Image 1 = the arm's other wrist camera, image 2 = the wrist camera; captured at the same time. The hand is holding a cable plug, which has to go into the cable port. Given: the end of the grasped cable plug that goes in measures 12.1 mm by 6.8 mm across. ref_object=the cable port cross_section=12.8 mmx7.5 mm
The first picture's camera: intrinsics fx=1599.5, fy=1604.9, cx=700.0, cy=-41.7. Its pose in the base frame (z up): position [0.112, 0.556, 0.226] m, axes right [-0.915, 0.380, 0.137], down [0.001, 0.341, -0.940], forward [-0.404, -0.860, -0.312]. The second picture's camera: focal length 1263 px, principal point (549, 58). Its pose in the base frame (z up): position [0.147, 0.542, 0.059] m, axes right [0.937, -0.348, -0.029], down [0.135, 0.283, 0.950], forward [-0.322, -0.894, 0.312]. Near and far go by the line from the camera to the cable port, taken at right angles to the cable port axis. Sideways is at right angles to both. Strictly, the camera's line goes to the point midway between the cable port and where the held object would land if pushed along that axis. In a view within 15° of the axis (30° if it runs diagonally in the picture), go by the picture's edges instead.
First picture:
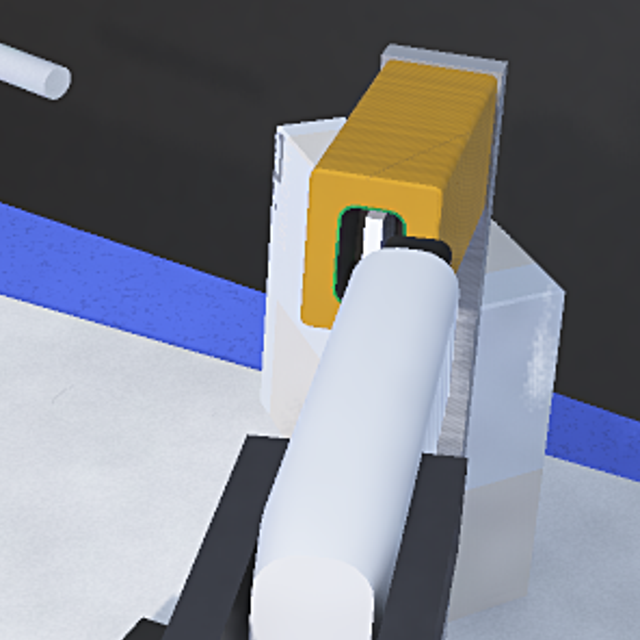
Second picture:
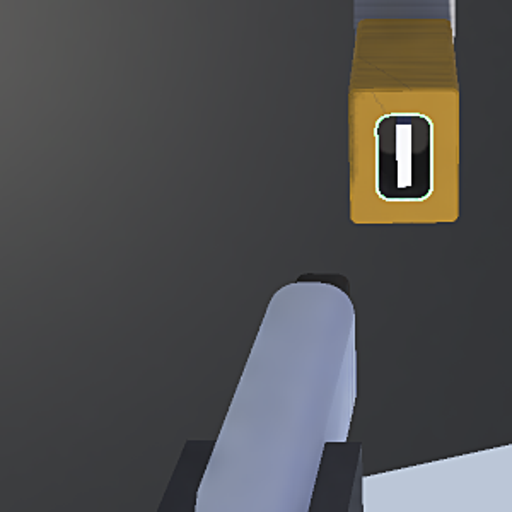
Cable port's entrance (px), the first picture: (369, 259)
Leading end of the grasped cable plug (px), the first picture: (414, 289)
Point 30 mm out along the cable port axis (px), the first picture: (290, 406)
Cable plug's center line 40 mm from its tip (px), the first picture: (336, 557)
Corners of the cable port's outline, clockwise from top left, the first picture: (341, 205), (405, 215), (396, 311), (334, 302)
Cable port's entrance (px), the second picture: (404, 157)
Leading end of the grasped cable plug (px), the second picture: (323, 315)
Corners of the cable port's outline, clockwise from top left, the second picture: (377, 116), (430, 115), (430, 198), (378, 199)
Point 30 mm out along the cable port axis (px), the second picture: (403, 254)
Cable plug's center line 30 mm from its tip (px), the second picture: (280, 461)
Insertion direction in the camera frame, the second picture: [-0.10, -0.31, 0.94]
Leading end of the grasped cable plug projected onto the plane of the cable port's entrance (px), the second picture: (334, 231)
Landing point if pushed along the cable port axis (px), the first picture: (463, 184)

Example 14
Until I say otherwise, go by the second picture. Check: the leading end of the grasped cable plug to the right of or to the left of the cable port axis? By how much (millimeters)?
Left, 9.2 mm

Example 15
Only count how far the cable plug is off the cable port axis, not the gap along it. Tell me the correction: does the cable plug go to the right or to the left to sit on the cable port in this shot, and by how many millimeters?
To the right, 9.2 millimeters

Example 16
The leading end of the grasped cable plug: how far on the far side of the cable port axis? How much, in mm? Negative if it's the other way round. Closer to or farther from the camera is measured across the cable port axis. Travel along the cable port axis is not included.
12.2

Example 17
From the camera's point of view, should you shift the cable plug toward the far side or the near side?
The near side

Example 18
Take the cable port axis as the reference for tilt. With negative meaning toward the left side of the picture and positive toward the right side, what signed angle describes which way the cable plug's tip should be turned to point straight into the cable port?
-5°

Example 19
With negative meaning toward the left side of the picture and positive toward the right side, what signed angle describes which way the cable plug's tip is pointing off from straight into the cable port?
+5°

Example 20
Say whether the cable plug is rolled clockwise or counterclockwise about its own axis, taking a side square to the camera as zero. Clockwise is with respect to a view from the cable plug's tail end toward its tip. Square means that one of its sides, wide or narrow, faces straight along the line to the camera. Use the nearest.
Counterclockwise

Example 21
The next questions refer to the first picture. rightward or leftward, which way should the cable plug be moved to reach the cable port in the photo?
leftward

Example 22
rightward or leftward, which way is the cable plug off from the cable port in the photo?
rightward
